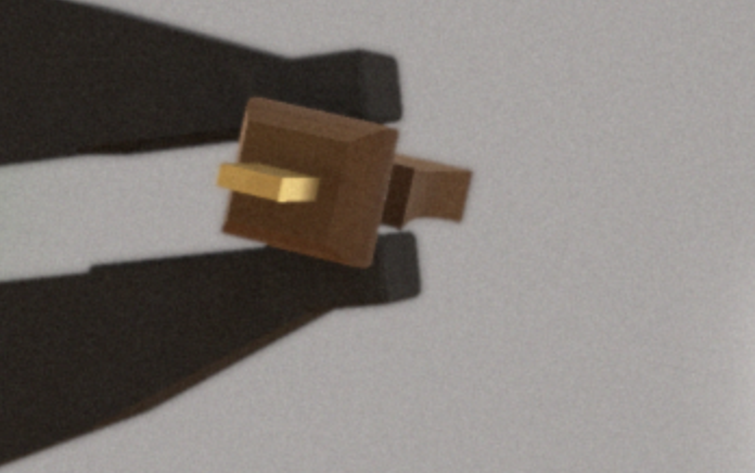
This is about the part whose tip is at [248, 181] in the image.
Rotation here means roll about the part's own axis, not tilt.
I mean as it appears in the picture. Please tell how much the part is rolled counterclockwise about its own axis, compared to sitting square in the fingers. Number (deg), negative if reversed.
-19
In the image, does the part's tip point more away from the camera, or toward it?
Toward
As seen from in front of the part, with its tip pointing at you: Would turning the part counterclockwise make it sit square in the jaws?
Yes
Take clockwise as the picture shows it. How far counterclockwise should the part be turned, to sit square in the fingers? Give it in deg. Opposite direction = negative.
19
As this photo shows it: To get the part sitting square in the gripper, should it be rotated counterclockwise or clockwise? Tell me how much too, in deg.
Counterclockwise, 19 degrees
